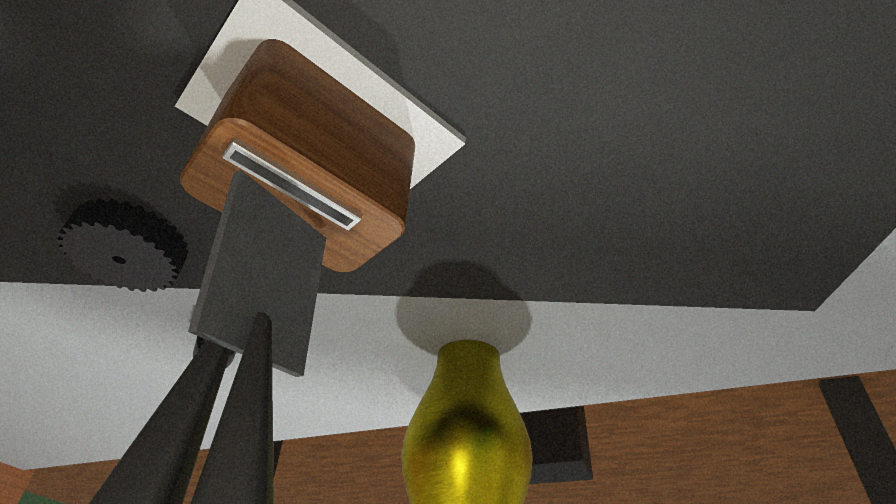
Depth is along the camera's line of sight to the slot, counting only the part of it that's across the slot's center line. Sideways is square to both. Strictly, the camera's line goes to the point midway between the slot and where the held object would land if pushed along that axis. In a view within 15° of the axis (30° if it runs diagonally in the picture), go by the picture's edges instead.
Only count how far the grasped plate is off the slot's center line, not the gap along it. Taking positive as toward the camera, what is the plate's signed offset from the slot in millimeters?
-5 mm
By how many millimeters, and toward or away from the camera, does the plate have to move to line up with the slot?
5 mm toward the camera.
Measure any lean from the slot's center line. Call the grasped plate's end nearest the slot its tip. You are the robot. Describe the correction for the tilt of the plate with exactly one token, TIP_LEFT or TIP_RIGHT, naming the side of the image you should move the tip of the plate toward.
TIP_RIGHT
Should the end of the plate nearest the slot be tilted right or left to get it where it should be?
right
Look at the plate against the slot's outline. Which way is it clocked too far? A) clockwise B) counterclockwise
A
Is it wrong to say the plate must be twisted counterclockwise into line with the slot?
No
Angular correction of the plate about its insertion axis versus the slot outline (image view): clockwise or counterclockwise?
counterclockwise
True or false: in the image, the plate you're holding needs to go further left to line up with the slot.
False
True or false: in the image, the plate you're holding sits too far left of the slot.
True
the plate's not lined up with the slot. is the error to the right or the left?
to the left
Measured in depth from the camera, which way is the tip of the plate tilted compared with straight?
Toward the camera
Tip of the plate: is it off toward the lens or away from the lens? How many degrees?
Toward the lens, 9°
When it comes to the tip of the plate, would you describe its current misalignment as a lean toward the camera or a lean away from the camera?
Toward
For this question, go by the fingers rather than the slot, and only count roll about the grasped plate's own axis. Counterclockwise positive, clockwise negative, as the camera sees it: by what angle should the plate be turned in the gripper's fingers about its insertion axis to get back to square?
-24°
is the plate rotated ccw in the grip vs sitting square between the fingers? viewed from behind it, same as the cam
yes
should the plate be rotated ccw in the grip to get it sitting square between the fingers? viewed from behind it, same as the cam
no
